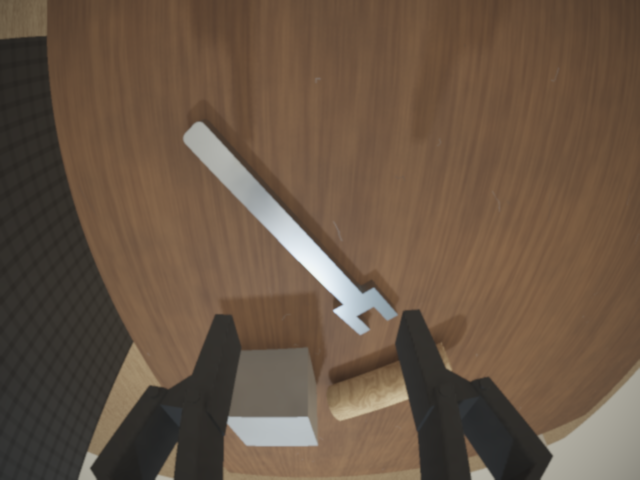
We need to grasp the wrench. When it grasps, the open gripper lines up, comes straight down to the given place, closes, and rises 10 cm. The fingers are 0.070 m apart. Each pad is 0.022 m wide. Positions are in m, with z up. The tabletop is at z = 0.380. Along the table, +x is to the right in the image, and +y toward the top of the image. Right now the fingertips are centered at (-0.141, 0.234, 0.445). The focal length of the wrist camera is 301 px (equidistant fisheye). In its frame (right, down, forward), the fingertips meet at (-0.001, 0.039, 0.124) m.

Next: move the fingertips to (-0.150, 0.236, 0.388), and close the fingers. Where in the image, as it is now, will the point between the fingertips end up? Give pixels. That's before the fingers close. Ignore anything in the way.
(301, 254)

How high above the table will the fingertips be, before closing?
0.008 m

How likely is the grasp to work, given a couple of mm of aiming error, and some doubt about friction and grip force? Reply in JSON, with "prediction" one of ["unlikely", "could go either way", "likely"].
{"prediction": "could go either way"}

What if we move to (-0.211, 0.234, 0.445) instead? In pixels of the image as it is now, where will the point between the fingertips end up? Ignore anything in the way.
(165, 327)

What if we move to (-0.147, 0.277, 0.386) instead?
(304, 185)
